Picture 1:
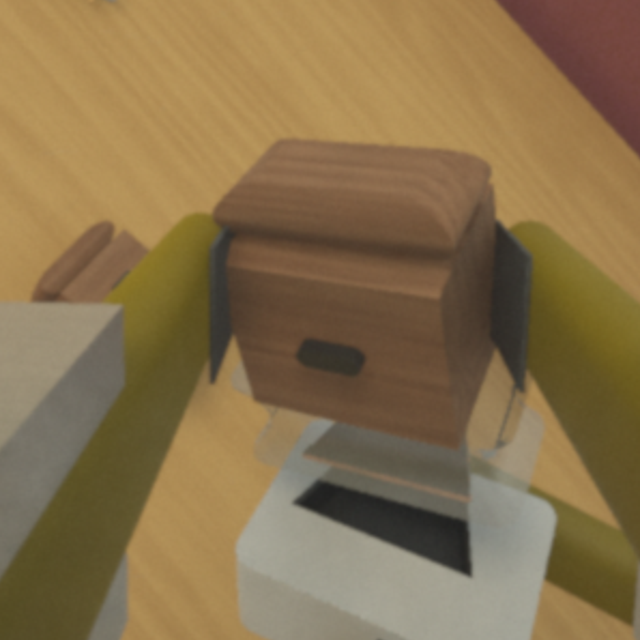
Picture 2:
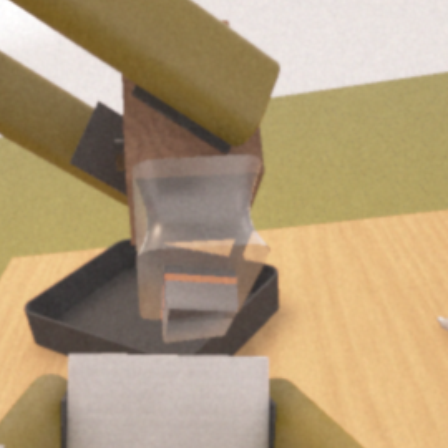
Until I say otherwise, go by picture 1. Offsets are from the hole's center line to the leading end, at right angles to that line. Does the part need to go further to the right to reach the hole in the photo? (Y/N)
N
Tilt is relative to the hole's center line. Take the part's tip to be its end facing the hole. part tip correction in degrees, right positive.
-11
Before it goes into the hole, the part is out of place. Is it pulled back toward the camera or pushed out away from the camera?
Pushed out
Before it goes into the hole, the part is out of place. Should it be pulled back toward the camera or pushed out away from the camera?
Pulled back
